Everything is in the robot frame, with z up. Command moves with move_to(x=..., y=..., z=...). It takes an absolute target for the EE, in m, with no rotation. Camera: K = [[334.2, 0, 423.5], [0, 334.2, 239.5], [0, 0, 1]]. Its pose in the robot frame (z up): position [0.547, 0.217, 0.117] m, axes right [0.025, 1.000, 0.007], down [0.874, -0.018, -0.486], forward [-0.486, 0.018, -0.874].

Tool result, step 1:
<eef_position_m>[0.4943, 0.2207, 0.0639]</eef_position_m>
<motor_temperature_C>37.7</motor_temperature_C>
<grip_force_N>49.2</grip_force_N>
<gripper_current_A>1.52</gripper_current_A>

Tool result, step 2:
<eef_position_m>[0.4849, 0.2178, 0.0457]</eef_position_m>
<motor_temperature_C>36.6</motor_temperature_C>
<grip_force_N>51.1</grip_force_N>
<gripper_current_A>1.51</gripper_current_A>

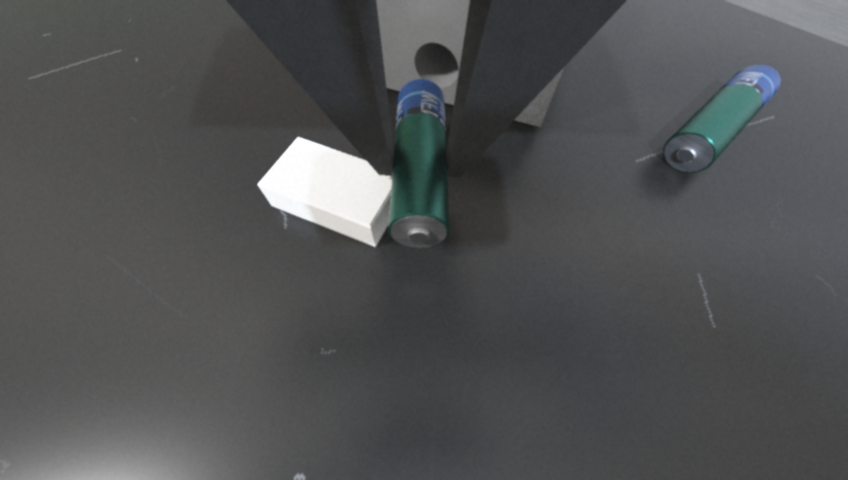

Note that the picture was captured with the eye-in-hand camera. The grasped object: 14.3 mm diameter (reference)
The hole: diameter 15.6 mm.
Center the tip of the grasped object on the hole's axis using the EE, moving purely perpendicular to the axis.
move_to(x=0.4844, y=0.2166, z=0.0458)
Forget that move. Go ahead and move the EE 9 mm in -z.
move_to(x=0.4849, y=0.2178, z=0.0367)
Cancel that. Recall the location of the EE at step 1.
[0.4943, 0.2207, 0.0639]
